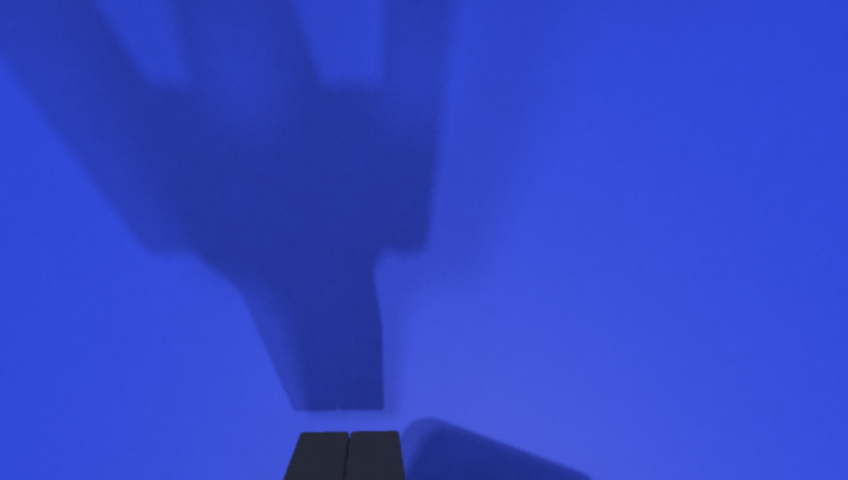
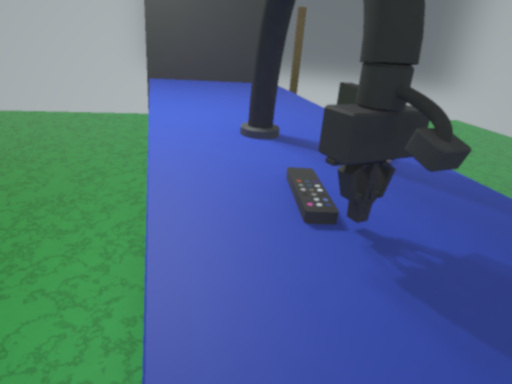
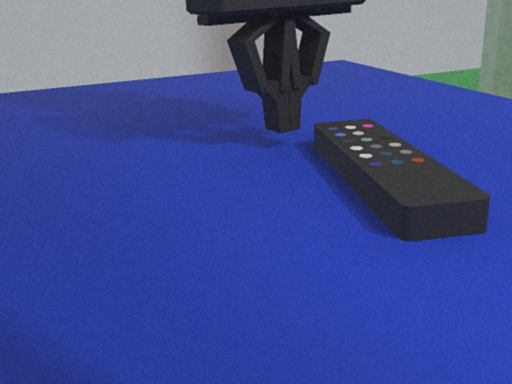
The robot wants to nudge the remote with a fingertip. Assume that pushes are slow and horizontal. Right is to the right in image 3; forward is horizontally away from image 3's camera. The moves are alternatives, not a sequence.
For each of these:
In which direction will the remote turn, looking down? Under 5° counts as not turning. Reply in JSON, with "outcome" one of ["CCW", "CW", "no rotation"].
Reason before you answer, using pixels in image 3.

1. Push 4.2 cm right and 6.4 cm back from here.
Center of mass: (382, 166)
Path: (282, 129) to (356, 152)
Looking along the push, its line passes 0.2 cm right of the center of mass.
The fingertip meets that side 66° from head-on, so it slides along it, and the force ends up left of the center of mass.
That turns it clockwise.
Answer: {"outcome": "CW"}

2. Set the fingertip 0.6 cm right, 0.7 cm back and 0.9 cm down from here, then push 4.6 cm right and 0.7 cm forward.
Center of mass: (382, 166)
Path: (291, 143) to (355, 137)
Looking along the push, its line passes 7.9 cm left of the center of mass.
Pushing on the left turns it clockwise.
Answer: {"outcome": "CW"}

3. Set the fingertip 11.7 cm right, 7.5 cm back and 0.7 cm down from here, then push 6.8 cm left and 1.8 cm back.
Center of mass: (382, 166)
Path: (486, 163) to (377, 177)
Looking along the push, its line passes 1.1 cm left of the center of mass.
Pushing on the left turns it clockwise.
Answer: {"outcome": "CW"}
